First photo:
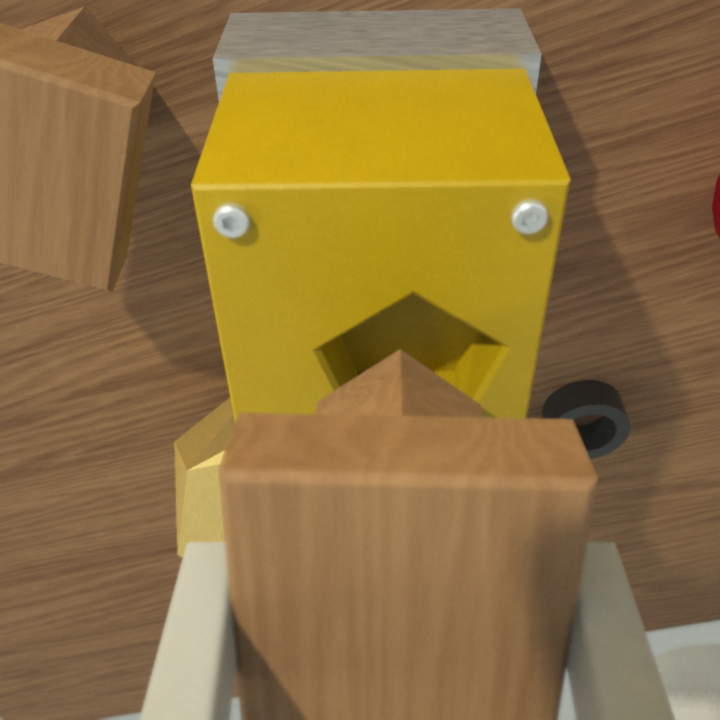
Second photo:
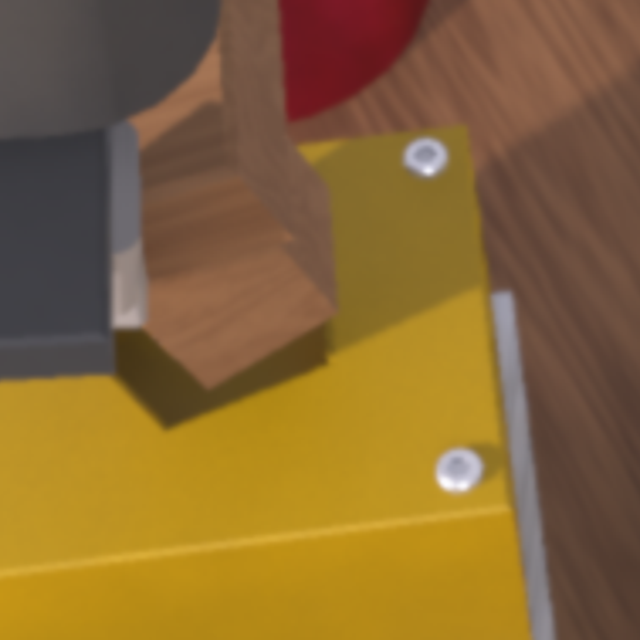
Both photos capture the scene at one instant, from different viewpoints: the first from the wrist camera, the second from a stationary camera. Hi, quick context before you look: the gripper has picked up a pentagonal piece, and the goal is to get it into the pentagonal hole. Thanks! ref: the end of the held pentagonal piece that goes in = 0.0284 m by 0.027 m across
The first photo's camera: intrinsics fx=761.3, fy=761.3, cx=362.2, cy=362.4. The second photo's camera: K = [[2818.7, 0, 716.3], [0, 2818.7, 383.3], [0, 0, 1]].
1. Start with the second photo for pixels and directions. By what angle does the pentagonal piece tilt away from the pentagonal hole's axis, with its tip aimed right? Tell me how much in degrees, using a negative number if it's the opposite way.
16.6
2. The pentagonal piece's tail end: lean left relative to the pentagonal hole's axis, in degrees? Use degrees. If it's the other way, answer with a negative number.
16.6
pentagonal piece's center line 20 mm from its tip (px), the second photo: (161, 191)
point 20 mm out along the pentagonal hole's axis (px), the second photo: (178, 208)
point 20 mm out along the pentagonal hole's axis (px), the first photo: (416, 456)
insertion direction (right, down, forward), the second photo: [0.01, 0.52, 0.85]
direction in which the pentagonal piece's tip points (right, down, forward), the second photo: [0.29, 0.44, 0.85]
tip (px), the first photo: (398, 425)
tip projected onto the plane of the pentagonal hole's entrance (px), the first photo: (396, 392)
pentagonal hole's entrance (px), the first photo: (410, 372)
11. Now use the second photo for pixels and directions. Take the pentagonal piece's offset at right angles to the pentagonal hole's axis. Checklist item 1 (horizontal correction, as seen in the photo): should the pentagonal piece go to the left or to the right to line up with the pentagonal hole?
Left
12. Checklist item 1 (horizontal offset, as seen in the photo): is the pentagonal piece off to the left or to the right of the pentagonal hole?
Right
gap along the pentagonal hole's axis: 8.5 mm
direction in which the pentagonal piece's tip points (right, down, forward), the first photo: [0.03, -0.43, 0.90]
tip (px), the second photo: (239, 276)
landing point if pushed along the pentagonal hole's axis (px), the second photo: (250, 315)
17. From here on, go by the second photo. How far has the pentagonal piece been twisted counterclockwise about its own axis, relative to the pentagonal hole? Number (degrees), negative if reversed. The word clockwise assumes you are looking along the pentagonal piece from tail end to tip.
-0.9
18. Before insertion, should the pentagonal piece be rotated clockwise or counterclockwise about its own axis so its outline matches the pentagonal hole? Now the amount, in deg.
counterclockwise, 0.9 degrees
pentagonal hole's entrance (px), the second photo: (207, 303)
